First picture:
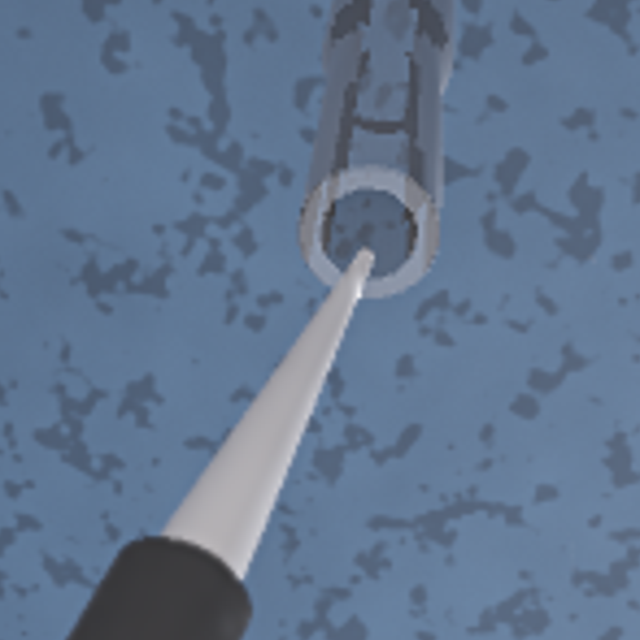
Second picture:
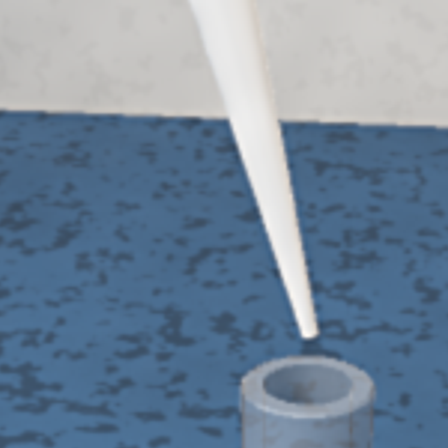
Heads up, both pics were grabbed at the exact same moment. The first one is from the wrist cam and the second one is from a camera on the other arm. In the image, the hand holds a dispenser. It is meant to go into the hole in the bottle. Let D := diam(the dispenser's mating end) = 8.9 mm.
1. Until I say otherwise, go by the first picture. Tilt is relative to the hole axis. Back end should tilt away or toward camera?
toward
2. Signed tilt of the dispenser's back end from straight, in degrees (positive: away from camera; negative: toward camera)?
+12°
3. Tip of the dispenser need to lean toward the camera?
No
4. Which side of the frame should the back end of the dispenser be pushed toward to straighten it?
Right
